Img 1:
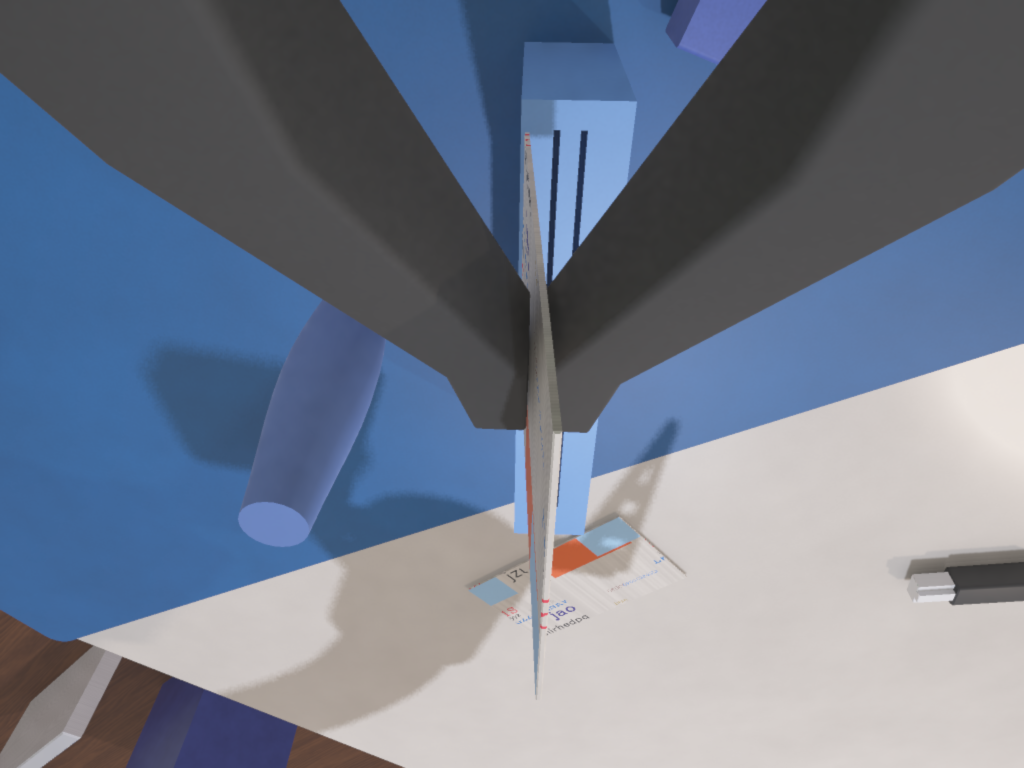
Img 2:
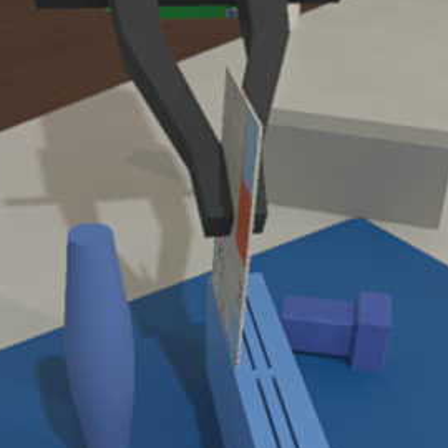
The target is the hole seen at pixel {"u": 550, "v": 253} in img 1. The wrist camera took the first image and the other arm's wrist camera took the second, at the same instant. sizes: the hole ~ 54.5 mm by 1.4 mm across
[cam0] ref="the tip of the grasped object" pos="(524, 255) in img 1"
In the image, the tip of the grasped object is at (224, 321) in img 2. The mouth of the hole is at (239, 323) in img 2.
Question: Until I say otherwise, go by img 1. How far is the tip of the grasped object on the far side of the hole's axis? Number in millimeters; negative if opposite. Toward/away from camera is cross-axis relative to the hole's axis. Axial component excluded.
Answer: -0.4
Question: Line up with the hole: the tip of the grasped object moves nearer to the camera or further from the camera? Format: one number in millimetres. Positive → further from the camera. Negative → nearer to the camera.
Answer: 0.4
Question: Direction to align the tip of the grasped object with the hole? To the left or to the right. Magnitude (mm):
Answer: 5.9 mm right
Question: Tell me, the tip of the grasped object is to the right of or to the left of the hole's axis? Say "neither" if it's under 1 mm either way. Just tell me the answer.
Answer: left
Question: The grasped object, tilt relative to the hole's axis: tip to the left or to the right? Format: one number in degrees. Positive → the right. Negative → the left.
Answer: -2
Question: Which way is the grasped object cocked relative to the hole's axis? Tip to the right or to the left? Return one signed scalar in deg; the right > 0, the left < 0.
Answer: -2
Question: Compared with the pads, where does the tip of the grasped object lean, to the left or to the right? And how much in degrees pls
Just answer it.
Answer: 4° left
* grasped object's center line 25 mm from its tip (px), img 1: (528, 317)
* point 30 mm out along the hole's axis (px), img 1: (553, 329)
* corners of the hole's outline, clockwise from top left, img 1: (553, 134), (560, 134), (548, 348), (543, 348)
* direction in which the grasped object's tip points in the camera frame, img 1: [-0.02, -0.63, 0.78]
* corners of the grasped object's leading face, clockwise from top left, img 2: (211, 283), (214, 283), (238, 364), (235, 365)
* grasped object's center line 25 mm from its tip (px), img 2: (228, 263)
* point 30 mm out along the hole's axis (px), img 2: (242, 253)
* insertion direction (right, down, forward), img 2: [-0.05, 0.82, 0.56]
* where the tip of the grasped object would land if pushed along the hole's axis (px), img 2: (224, 324)
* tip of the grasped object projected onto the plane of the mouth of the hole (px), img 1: (524, 252)
